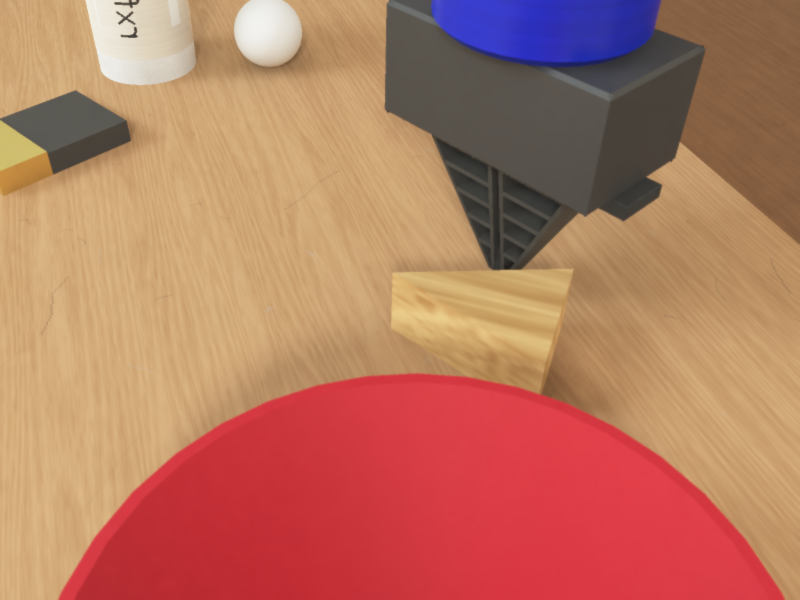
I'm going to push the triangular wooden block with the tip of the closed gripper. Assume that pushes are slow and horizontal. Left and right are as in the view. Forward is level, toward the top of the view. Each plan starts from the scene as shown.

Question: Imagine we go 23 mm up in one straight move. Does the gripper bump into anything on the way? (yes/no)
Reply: no

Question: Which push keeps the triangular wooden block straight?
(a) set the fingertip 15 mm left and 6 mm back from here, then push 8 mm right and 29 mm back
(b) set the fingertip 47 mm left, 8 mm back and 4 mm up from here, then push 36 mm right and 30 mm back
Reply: (a)

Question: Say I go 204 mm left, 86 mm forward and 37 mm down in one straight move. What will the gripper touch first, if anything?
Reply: The table

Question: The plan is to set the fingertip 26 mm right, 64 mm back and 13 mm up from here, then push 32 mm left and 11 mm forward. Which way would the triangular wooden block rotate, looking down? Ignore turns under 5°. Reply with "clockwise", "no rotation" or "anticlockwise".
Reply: clockwise

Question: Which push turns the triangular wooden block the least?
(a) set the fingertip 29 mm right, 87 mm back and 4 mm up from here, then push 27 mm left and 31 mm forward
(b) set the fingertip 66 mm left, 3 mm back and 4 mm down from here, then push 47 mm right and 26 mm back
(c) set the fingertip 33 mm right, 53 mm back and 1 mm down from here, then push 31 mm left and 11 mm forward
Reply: (c)

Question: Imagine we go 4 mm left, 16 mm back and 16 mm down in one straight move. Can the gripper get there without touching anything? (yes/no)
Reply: no
